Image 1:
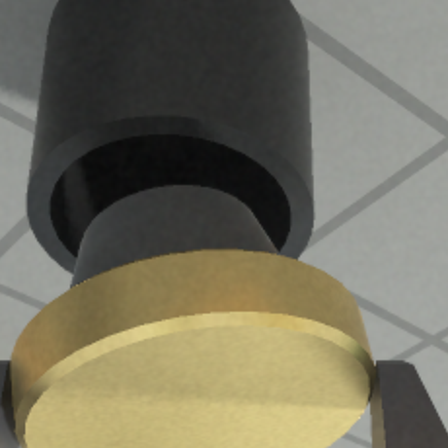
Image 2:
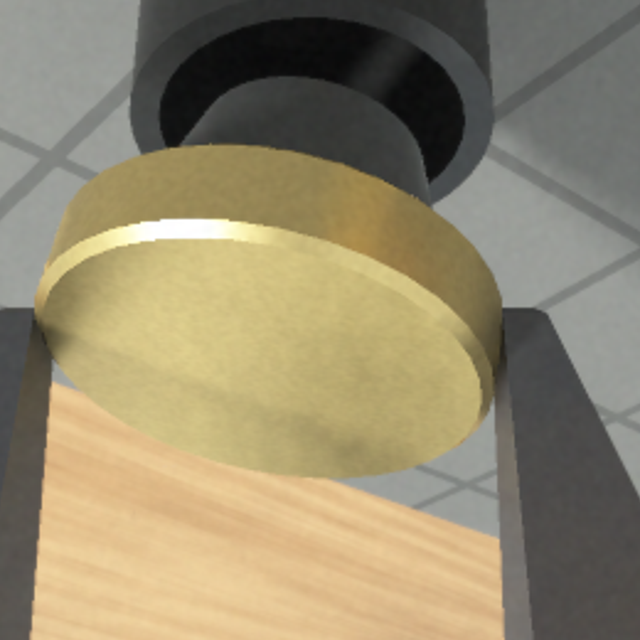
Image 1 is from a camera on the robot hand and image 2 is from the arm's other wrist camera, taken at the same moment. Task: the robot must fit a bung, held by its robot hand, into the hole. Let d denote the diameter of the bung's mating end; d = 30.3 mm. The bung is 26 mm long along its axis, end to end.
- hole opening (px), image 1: (171, 221)
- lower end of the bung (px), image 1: (170, 245)
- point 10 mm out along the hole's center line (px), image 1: (168, 284)
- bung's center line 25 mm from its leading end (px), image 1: (199, 416)
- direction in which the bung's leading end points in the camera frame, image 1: [-0.17, -0.88, 0.44]
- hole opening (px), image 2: (312, 128)
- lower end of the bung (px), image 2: (311, 158)
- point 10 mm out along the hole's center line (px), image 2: (311, 207)
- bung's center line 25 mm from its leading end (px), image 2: (262, 367)
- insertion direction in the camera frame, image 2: [0.00, -0.88, 0.47]
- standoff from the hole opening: 3.9 mm
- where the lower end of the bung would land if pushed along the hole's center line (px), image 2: (311, 127)
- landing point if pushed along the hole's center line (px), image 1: (171, 221)
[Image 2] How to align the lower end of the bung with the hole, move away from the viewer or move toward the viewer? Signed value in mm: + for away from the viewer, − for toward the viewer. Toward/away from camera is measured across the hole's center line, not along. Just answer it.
0.0
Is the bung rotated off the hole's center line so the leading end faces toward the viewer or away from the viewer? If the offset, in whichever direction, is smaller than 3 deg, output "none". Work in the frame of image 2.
none
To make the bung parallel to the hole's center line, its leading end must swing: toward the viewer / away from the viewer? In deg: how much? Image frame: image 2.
toward, 1 deg
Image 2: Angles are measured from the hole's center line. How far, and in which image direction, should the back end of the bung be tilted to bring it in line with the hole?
10° to the right
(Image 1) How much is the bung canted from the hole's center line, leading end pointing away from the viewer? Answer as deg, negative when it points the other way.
-1
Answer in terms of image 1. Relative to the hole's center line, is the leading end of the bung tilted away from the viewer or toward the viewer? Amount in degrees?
toward, 1 deg
